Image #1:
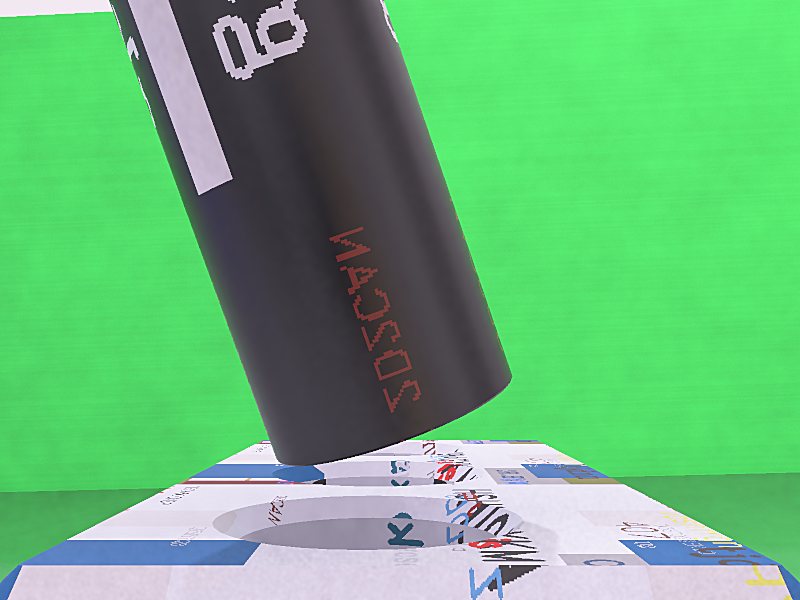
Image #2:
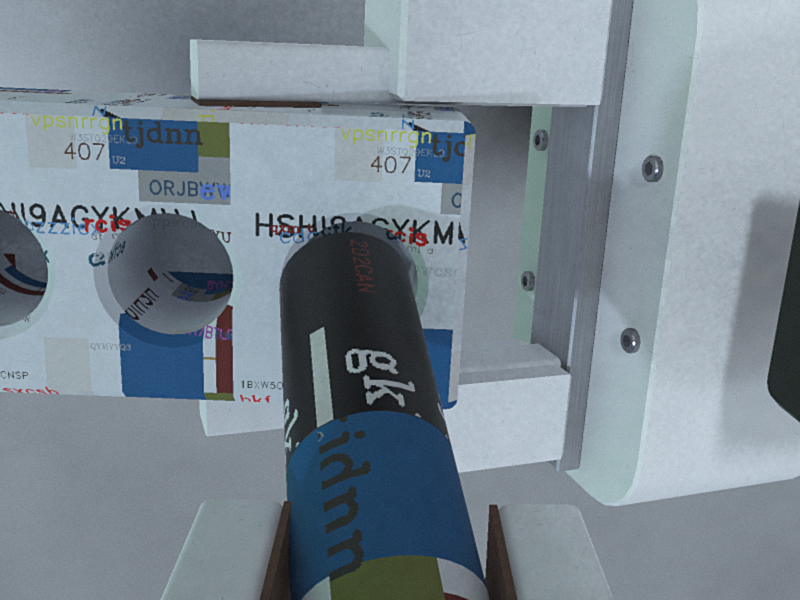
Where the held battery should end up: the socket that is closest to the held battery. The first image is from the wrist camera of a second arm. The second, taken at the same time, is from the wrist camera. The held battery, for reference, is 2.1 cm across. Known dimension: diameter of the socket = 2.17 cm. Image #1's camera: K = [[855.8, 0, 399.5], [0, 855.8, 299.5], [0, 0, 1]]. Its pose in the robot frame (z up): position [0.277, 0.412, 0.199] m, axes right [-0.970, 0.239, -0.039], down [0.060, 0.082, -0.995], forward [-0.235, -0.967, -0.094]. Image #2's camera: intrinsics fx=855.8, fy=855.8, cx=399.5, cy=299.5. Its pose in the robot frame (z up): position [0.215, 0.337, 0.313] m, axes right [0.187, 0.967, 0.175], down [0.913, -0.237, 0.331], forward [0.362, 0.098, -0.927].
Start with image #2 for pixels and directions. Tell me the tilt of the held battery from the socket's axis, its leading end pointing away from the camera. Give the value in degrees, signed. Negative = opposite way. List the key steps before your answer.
Leading end at (344, 286)
50 mm back along its center line: (380, 538)
If it were straight, that would be at (316, 417)
The difference has a component of 122.9 px away from the camera
At about 8.14 px/mm, that's 122.9 / 8.14 = 15.1 mm
Its tail end leans asin(15.1 / 50) = 18° that way, so its leading end points towards the camera
So: -18

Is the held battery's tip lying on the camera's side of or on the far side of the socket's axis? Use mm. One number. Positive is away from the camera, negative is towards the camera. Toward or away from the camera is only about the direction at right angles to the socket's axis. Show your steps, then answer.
Image #2: leading end at (344, 286), socket at (354, 285)
Image #1: leading end at (395, 417), socket at (368, 517)
Let g be the gap along the axis, d the offset away from image #2's camera, and s the offset to the right in image #2
s ≈ -1.6 mm
In image #2 it looks 0.4 mm out along the axis: 0.28 g + 0.96 d + 0.02 s = 0.4
In image #1 it looks 8.2 mm out along the axis: 0.99 g + 0.03 d - 0.16 s = 8.2
Solving: g = 8.1 mm, d = -1.9 mm
So: -1.9

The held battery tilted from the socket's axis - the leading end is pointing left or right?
left

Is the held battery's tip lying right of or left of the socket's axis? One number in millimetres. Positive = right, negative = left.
-1.6
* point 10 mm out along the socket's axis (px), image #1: (369, 396)
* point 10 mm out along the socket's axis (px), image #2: (351, 302)
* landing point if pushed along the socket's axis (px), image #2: (347, 272)
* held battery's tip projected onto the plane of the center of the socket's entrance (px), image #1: (395, 515)

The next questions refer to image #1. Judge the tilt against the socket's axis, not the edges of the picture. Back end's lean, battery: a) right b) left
b

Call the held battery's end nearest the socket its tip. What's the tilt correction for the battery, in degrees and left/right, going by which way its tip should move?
19° left
